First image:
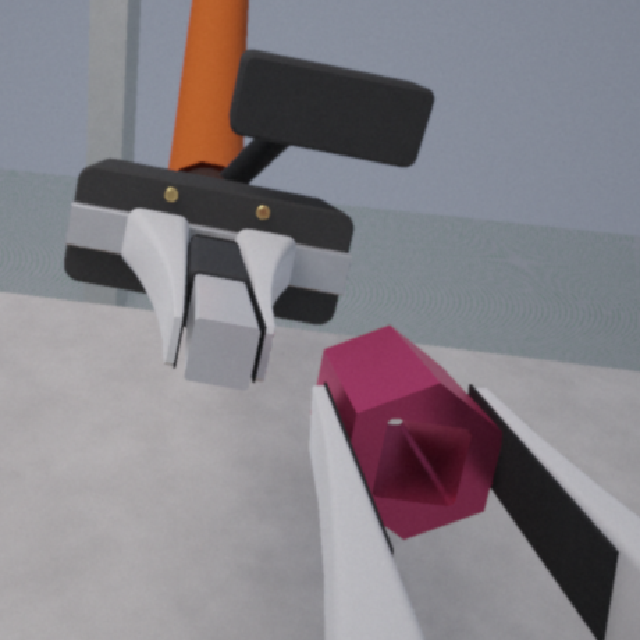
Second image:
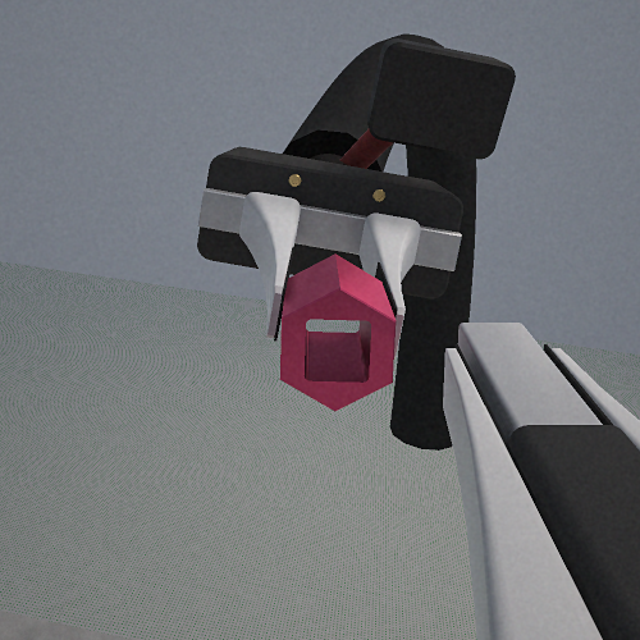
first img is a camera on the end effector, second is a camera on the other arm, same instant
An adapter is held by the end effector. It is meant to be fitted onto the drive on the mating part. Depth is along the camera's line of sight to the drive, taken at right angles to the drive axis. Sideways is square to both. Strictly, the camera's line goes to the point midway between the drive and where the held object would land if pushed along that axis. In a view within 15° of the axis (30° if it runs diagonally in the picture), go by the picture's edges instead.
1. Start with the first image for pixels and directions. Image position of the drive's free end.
x=222, y=354

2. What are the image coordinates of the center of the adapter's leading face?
x=375, y=389

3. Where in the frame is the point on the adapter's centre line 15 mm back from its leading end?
x=400, y=430

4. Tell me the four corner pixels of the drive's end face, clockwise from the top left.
x=195, y=317, x=261, y=329, x=247, y=391, x=183, y=379

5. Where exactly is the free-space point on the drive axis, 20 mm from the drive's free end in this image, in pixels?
x=227, y=399

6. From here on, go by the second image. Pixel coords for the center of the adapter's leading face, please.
x=337, y=351

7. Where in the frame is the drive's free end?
x=489, y=352

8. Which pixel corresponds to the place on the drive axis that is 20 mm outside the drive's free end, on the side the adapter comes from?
x=464, y=311

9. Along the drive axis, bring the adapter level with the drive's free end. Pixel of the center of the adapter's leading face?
x=338, y=356

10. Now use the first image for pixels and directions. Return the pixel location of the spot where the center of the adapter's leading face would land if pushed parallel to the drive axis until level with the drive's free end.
x=372, y=385

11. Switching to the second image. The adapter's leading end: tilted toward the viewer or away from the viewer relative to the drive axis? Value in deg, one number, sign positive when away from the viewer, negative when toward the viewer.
-2

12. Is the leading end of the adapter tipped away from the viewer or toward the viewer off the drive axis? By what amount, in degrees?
2° toward

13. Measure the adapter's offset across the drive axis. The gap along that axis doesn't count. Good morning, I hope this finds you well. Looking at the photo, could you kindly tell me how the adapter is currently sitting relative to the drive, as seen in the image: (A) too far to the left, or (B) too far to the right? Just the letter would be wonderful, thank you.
A

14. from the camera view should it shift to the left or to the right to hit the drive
to the right

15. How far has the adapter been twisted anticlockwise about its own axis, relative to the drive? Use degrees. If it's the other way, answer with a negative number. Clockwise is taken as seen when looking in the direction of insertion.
2

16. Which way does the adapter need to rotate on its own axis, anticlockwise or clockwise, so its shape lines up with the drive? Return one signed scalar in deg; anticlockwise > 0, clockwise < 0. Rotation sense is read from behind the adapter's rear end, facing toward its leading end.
-2
